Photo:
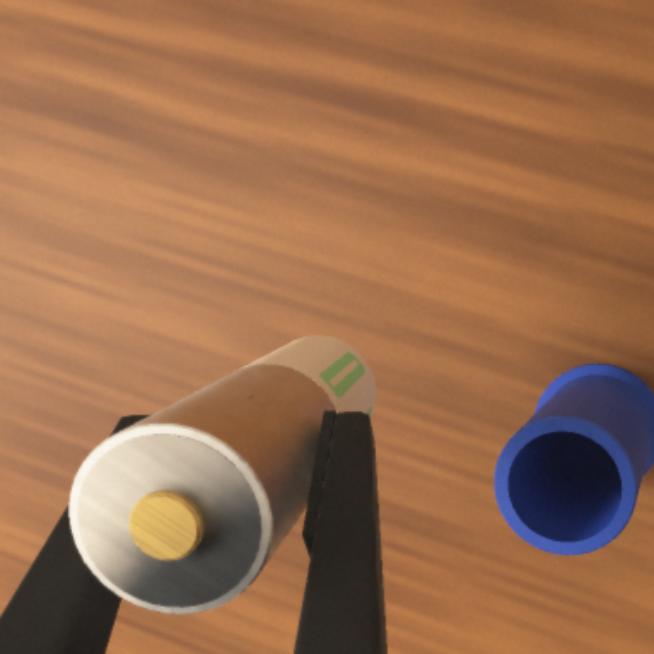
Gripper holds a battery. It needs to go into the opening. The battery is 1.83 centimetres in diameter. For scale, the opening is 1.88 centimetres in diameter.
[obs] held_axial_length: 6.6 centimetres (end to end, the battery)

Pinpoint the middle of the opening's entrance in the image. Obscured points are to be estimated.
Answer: [564, 487]
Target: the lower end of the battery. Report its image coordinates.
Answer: [321, 390]
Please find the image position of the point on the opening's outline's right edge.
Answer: [621, 491]
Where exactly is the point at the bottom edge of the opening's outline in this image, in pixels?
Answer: [563, 542]
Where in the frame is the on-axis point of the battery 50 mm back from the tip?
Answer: [223, 476]
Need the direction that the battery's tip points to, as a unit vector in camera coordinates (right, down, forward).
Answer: [0.00, -0.25, 0.97]
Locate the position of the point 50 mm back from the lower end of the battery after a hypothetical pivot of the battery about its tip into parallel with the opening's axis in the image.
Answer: [122, 468]
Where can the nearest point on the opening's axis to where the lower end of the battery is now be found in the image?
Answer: [559, 494]
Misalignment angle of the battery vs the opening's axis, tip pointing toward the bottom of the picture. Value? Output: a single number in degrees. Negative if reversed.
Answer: -1
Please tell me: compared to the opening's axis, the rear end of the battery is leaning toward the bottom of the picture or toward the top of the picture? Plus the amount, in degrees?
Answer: down, 1°
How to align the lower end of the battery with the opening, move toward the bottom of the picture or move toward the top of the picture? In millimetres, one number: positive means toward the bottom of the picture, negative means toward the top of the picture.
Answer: 15.1
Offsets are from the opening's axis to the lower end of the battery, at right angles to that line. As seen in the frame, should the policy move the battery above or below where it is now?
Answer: Below
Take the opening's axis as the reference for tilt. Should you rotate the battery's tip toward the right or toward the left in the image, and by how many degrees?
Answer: Toward the right, 13°
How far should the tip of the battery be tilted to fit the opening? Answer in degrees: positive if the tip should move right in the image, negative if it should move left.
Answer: +13°
